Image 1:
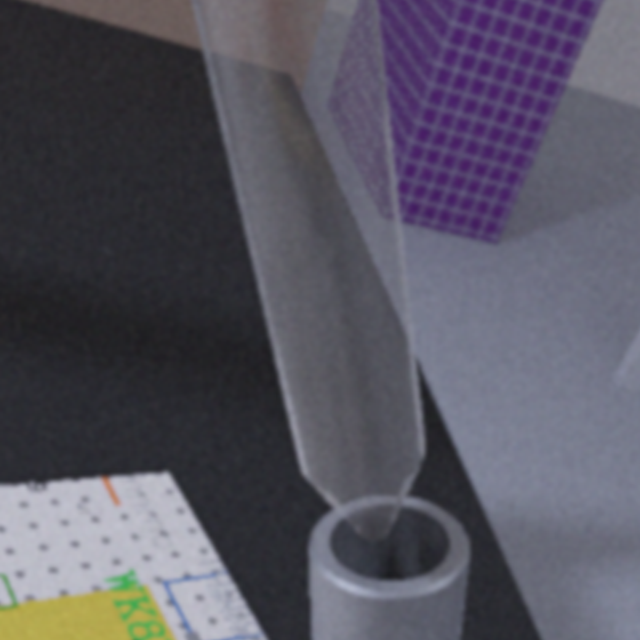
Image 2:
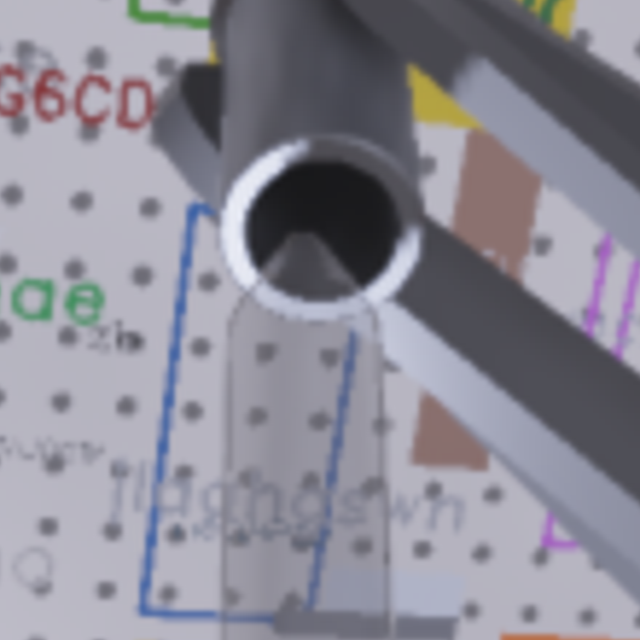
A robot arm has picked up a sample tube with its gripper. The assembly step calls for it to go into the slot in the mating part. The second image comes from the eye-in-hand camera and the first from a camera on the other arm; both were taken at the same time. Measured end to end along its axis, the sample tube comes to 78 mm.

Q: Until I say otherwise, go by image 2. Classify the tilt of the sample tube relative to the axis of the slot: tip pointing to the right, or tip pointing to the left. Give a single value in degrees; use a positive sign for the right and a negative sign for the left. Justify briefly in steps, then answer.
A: Tip at (302, 246)
30 mm back along its center line: (305, 542)
If it were straight, that would be at (306, 477)
The difference has a component of 2.6 px to the left
At about 15.73 px/mm, that's 2.6 / 15.73 = 0.2 mm
Its tail end leans asin(0.2 / 30) = 0° that way
Final answer: 0

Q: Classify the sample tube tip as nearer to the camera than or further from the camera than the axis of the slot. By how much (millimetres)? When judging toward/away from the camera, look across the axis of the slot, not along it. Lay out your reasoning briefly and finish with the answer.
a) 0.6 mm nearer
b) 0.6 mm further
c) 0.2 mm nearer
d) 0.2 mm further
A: Image 2: tip at (302, 246), slot at (321, 232)
Image 1: tip at (375, 530), slot at (389, 541)
Let g be the gap along the axis, d the offset away from image 2's camera, and s the offset to the right in image 2
s ≈ -1.4 mm
In image 2 it looks 0.9 mm out along the axis: 0.47 g + 0.88 d + 0.01 s = 0.9
In image 1 it looks 1.0 mm out along the axis: 0.77 g - 0.44 d - 0.45 s = 1.0
Solving: g = 0.8 mm, d = 0.6 mm
Final answer: b

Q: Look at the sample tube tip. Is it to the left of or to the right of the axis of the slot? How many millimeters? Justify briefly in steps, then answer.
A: Tip at (302, 246), slot at (321, 232)
Gap along the axis ≈ 0.8 mm
Pushed straight in, it lands at (302, 241)
Its miss has a component of 18.8 px to the left
Scale that way ≈ 13.61 px/mm
Offset = 18.8 / 13.61 = 1.4 mm
Final answer: 1.4 mm left

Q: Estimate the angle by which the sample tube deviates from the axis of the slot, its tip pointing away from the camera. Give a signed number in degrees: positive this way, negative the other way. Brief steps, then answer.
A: Tip at (302, 246)
30 mm back along its center line: (305, 542)
If it were straight, that would be at (306, 477)
The difference has a component of 70.2 px further from the camera
At about 12.93 px/mm, that's 70.2 / 12.93 = 5.4 mm
Its tail end leans asin(5.4 / 30) = 10° that way, so its tip points nearer to the camera
Final answer: -10
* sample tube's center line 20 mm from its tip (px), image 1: (346, 358)
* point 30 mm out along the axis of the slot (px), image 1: (401, 235)
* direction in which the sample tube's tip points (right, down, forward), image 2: [0.01, -0.77, 0.64]
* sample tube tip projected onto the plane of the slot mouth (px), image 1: (375, 536)
